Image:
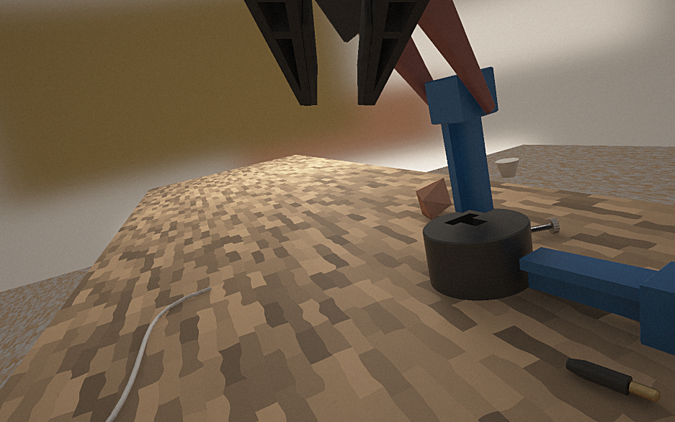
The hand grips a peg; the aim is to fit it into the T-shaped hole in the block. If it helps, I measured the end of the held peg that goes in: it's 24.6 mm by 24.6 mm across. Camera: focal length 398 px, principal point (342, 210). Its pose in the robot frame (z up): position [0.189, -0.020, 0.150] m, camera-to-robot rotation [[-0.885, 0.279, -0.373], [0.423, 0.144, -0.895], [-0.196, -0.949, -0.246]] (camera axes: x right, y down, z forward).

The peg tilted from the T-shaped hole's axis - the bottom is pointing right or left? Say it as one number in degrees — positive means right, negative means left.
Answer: 2
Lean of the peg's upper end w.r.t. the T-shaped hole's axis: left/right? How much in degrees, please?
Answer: left, 2°
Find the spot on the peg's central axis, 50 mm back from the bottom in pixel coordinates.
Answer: (468, 148)
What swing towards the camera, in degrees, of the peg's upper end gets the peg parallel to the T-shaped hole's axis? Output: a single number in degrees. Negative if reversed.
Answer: -2
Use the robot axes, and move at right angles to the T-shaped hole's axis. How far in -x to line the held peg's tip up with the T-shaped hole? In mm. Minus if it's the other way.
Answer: -10
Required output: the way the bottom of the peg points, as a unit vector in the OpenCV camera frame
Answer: [0.23, 0.94, 0.27]
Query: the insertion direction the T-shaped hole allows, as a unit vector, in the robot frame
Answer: [0.00, 0.00, -1.00]
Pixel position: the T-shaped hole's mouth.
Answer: (469, 220)
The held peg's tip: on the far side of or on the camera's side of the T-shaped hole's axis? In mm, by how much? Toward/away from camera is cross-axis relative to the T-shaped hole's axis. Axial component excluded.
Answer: Can't tell exactly from this view: somewhere between 0 mm and 11 mm to the far side. I'd look again from closer, or from another side.
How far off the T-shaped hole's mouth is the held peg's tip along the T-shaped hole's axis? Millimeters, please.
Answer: 7 mm
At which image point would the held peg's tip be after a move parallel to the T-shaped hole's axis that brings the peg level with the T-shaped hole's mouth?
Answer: (478, 217)
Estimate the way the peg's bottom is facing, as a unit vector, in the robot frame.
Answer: [-0.04, -0.01, -1.00]
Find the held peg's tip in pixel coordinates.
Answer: (477, 209)
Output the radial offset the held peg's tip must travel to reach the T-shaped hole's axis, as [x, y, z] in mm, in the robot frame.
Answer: [10.0, -0.1, 0.0]
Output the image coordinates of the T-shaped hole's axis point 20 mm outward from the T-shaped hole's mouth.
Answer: (466, 196)
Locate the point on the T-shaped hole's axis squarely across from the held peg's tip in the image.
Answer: (468, 212)
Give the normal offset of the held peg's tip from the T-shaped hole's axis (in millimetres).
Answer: 10 mm
